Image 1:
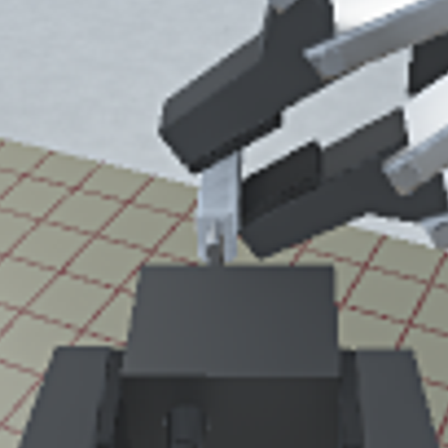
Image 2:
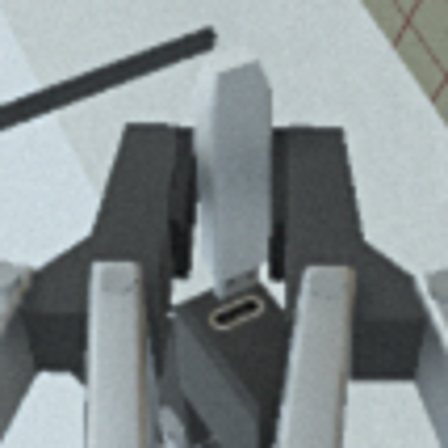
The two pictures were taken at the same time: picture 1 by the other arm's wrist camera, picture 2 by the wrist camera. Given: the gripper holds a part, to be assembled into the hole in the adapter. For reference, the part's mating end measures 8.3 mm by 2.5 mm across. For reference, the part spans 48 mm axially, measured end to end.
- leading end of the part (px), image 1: [213, 262]
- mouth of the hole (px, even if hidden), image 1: [199, 301]
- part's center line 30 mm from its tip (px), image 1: [222, 169]
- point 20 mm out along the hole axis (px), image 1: [206, 231]
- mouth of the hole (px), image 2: [236, 312]
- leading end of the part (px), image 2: [237, 287]
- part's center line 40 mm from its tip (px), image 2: [232, 103]
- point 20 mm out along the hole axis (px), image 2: [234, 235]
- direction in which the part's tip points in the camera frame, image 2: [0.00, 0.77, 0.63]
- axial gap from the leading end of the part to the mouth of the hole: 9.4 mm
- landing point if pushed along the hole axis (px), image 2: [237, 321]
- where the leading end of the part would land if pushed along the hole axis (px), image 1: [210, 297]
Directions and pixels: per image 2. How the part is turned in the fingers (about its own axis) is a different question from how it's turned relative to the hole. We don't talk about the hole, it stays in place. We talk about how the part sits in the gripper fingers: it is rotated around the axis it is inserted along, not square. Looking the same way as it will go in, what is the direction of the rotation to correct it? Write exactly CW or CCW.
CW
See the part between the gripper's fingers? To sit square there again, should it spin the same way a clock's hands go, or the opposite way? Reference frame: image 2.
It should spin the same way as a clock's hands, by 31°.
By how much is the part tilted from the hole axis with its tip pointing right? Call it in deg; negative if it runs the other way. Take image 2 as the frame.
0
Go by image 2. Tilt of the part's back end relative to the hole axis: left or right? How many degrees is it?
0 deg
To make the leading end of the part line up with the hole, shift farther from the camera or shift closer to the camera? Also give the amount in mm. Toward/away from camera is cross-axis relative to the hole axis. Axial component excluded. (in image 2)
farther, 2.0 mm
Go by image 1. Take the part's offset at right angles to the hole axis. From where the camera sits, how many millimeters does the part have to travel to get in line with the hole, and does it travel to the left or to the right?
1.7 mm, to the left
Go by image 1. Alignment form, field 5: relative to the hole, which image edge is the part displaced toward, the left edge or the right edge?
Right edge
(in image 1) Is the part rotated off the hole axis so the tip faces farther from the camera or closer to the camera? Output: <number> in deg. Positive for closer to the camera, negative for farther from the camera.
0
